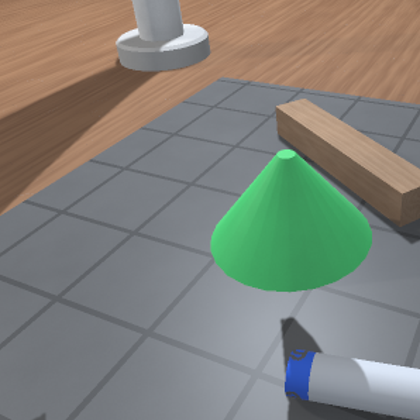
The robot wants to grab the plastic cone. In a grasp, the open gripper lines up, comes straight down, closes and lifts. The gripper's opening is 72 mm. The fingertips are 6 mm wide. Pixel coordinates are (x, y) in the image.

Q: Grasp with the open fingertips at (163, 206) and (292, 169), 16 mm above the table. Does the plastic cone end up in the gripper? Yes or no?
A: No
